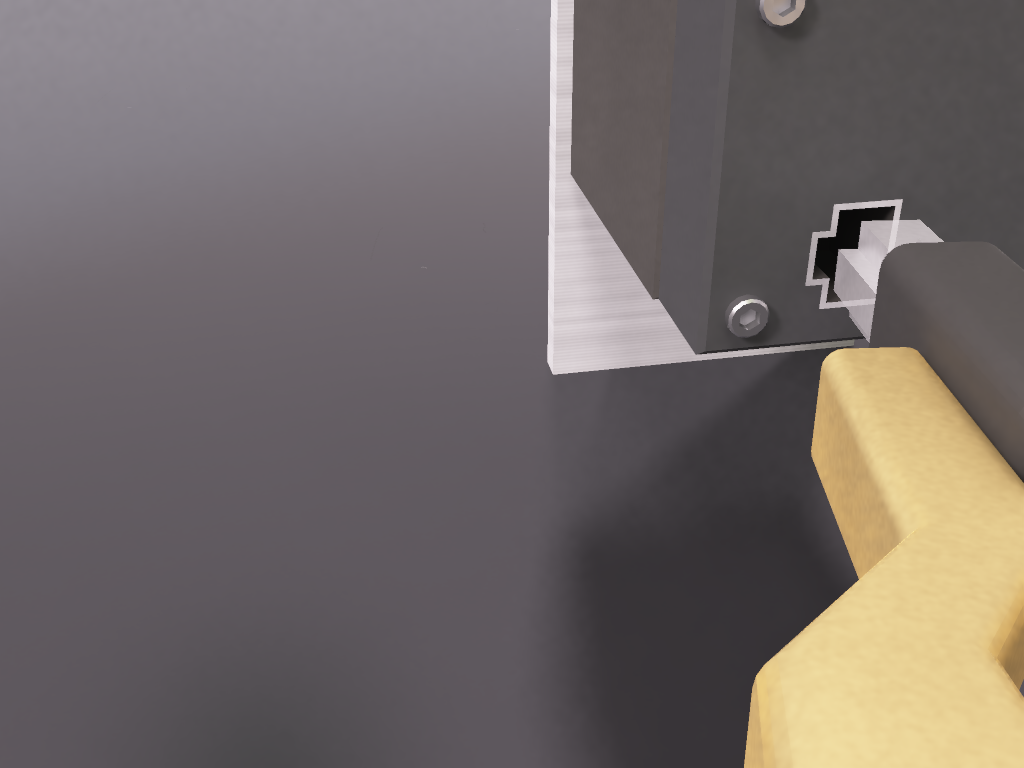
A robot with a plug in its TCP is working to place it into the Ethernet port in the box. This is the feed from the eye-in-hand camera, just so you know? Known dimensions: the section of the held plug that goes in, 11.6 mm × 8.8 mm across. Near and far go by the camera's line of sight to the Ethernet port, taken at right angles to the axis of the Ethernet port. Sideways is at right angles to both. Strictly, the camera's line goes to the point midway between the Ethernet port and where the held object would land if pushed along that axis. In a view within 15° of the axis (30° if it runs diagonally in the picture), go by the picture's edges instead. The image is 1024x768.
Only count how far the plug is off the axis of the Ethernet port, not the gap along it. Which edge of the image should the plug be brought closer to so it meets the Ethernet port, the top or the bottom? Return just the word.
bottom

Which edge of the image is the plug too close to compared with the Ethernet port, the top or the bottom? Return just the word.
top

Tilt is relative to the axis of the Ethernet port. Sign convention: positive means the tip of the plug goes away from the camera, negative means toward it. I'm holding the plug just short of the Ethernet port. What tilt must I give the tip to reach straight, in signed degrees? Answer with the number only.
-8.8

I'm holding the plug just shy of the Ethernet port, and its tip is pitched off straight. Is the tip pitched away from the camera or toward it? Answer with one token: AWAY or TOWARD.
AWAY

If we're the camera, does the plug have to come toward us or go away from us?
away from us
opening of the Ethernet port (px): [859, 255]
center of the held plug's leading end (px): [883, 268]
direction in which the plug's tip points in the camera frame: [-0.03, -0.45, 0.89]
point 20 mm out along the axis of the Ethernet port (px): [944, 331]
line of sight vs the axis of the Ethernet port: 35.9°
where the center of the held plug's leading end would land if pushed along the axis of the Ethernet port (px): [860, 247]
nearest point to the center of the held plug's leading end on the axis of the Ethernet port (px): [882, 275]
